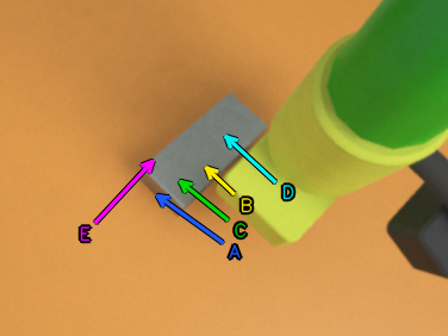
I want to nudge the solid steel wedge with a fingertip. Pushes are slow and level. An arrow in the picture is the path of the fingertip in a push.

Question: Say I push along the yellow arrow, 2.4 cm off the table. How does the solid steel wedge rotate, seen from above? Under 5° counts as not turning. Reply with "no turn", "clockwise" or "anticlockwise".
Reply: no turn
